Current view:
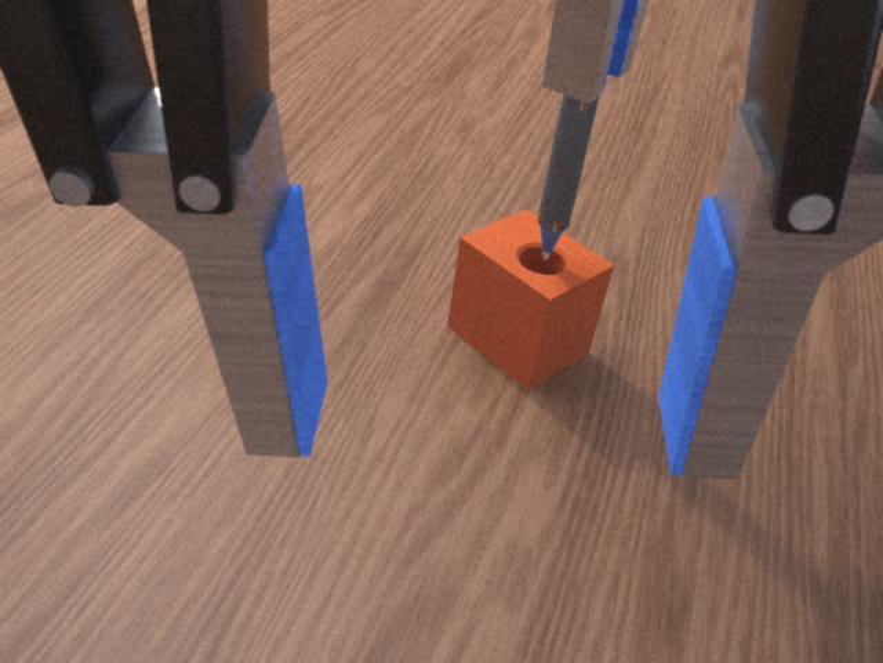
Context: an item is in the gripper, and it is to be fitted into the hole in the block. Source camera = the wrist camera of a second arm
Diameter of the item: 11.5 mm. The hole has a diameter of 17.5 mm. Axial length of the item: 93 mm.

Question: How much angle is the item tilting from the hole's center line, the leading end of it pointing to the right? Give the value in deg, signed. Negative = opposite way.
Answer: 0

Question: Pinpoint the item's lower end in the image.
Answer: (545, 258)

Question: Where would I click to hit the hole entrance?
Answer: (543, 258)

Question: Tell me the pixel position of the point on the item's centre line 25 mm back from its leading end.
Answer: (557, 201)

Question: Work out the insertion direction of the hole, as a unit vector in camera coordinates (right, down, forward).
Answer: [-0.11, 0.76, 0.64]

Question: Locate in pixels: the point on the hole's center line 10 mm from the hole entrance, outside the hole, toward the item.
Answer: (548, 235)

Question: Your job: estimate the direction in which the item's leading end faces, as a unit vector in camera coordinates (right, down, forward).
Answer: [-0.09, 0.73, 0.67]

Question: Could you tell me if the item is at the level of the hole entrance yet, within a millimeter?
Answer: yes

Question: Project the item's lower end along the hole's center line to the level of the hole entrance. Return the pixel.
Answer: (545, 259)

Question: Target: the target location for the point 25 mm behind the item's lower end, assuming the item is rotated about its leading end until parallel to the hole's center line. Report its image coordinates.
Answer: (558, 199)
